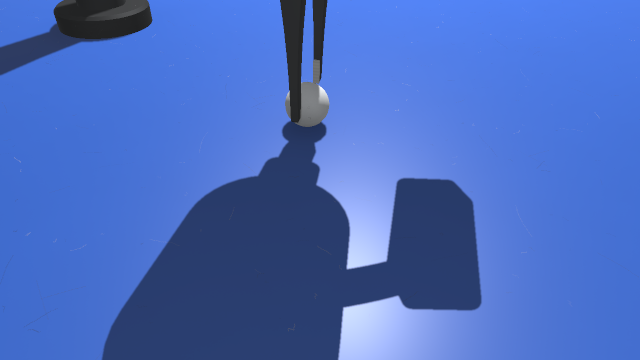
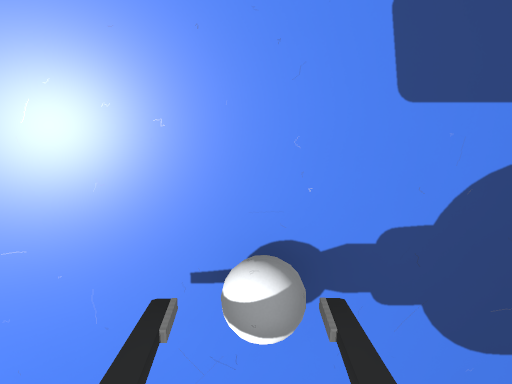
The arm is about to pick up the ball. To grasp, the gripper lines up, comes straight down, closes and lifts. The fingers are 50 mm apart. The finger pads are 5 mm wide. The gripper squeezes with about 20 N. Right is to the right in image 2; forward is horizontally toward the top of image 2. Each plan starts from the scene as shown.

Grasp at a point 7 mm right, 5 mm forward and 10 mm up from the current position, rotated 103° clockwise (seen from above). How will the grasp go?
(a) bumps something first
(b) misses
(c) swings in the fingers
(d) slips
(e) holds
d

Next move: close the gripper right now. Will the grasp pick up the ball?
Yes

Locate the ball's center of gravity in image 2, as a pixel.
(263, 298)

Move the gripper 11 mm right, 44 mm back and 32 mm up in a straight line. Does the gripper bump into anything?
No.

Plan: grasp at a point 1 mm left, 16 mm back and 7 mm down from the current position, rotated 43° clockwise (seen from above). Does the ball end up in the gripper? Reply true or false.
false

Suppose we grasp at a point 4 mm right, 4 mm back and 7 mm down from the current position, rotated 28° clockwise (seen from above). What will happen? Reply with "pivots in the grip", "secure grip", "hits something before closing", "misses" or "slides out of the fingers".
secure grip
